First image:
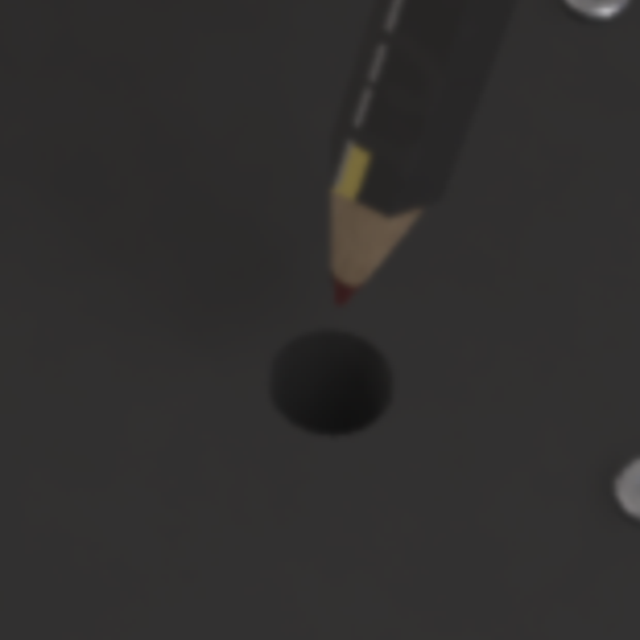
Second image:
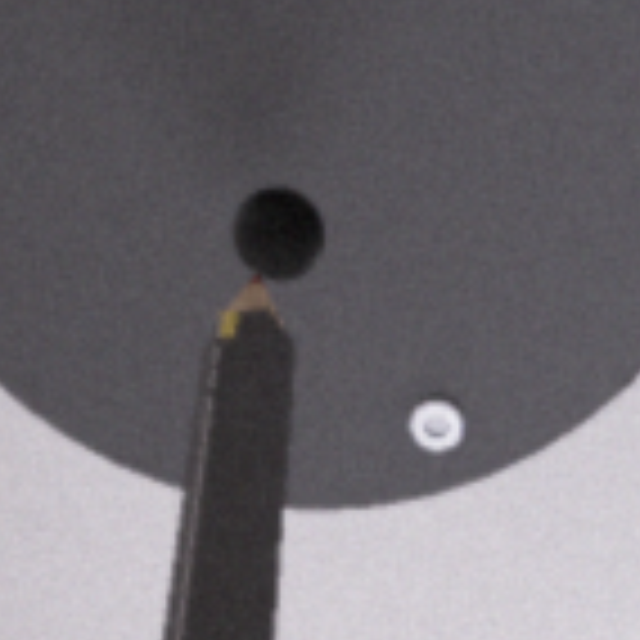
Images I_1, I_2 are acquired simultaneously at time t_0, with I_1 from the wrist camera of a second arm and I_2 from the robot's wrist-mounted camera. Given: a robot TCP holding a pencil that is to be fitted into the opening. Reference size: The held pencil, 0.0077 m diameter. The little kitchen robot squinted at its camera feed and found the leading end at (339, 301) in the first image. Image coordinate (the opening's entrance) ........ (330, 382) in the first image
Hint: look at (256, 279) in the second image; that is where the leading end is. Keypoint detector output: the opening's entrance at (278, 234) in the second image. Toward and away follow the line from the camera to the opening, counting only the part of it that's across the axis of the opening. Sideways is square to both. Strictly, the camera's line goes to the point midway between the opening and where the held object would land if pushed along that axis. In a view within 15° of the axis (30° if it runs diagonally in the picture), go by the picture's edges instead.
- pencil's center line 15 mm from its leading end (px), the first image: (394, 144)
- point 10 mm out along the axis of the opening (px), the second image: (254, 283)
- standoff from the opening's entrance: 9.3 mm
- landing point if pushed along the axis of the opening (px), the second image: (278, 234)
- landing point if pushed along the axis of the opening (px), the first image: (330, 382)

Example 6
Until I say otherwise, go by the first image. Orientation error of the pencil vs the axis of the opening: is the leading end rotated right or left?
left

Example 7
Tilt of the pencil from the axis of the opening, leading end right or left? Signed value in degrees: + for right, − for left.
-8

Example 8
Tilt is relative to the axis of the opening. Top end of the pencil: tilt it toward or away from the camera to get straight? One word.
toward

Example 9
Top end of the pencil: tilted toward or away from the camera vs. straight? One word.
away
